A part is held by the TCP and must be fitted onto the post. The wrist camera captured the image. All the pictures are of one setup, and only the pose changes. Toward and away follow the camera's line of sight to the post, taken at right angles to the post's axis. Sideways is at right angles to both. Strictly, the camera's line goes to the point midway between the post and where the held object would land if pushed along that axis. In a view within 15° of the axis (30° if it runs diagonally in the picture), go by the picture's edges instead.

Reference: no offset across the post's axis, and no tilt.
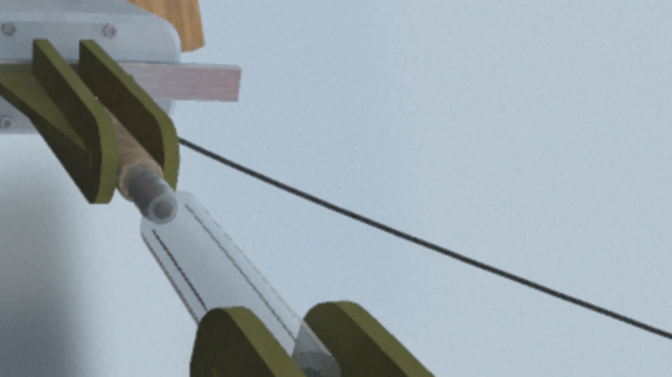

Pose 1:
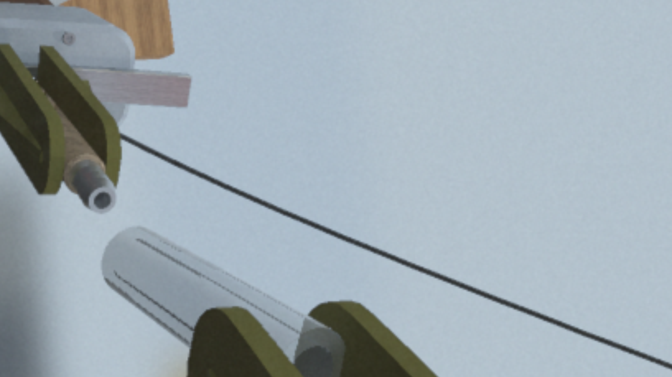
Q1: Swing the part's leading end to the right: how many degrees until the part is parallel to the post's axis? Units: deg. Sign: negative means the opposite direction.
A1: 8
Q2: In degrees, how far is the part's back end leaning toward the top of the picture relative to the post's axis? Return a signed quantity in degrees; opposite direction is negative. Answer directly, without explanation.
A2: 11
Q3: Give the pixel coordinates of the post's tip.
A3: (102, 200)
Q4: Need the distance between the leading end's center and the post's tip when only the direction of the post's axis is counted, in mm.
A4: 26.7 mm

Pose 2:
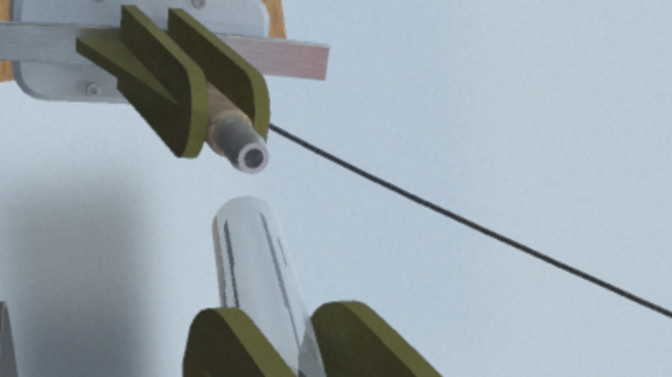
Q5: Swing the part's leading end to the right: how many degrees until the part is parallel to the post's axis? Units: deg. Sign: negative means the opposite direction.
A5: -12
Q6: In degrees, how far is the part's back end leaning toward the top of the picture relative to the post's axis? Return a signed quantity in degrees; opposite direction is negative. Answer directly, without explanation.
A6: 0
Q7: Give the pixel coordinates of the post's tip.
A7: (253, 158)
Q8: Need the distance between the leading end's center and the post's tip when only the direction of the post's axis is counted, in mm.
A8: 3.7 mm

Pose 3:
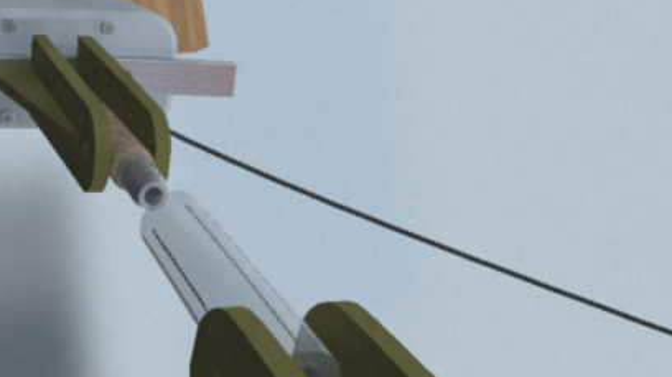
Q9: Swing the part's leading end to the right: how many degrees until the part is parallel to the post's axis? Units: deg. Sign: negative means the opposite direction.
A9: 0
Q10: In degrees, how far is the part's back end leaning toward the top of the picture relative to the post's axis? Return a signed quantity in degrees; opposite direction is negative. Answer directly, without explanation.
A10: 0
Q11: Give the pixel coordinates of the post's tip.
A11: (153, 196)
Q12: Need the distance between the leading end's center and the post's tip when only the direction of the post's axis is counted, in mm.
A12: 12.9 mm

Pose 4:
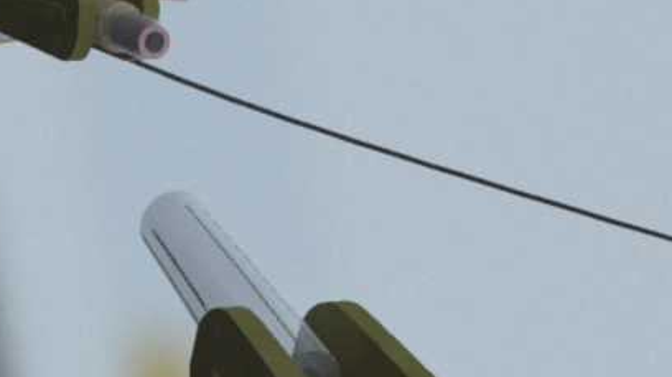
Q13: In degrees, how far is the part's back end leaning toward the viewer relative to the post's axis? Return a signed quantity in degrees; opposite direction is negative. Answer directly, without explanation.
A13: 6
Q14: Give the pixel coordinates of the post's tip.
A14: (154, 42)
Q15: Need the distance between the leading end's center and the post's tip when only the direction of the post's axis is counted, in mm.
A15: 7.8 mm
